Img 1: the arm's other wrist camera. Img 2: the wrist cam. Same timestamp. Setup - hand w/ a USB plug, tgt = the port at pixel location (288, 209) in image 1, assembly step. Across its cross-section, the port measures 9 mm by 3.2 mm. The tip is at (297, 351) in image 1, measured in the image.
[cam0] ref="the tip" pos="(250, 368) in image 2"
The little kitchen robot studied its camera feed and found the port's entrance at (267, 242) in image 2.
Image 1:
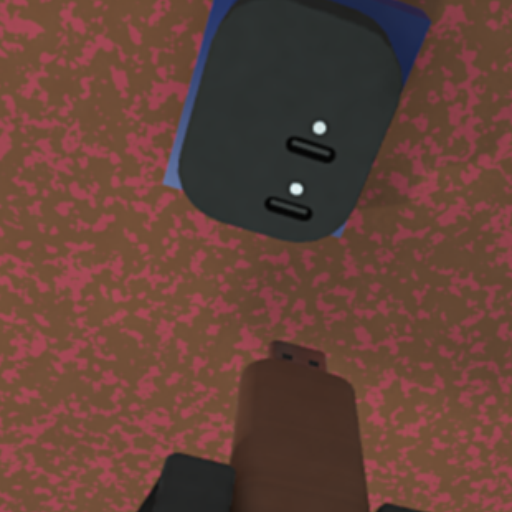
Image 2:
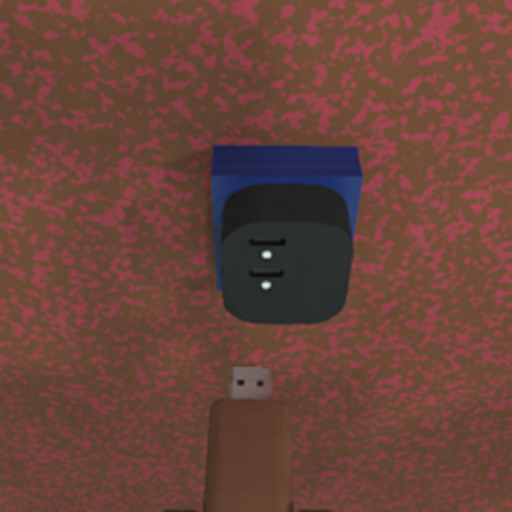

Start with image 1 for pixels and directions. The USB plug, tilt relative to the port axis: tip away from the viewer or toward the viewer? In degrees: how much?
Away, 3°
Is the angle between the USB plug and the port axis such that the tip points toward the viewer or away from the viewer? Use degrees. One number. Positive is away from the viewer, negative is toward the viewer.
+3
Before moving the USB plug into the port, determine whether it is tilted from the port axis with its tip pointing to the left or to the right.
Left
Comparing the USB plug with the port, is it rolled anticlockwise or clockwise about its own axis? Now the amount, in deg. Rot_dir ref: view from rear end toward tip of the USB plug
0°
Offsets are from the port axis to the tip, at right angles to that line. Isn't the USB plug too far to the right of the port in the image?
Yes
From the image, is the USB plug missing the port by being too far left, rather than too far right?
No
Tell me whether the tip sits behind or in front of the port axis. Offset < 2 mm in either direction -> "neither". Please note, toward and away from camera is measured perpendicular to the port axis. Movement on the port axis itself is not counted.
Behind
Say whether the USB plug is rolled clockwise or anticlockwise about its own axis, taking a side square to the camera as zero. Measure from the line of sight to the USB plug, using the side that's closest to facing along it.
Clockwise
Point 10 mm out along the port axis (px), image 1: (286, 237)
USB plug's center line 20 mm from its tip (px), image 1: (298, 469)
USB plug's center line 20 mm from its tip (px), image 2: (248, 487)
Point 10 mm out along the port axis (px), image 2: (268, 278)
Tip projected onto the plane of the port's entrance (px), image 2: (251, 232)
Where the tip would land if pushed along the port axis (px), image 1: (302, 230)
